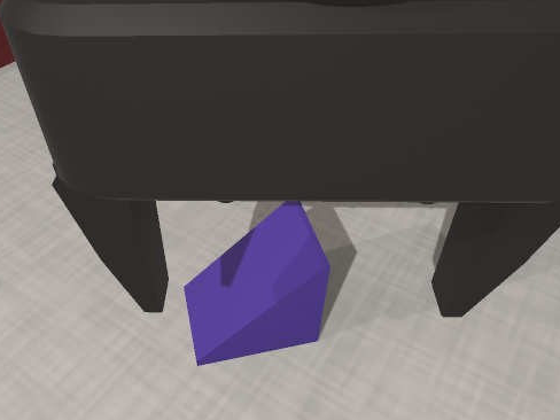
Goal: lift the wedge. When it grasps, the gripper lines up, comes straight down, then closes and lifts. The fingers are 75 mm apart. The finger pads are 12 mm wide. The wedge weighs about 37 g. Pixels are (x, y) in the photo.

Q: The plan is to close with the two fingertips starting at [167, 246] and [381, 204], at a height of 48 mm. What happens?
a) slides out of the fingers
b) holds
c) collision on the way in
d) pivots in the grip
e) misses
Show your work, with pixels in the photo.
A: Way in: clear.
Between the pads: nothing. They close 4 mm short of it.
Answer: e
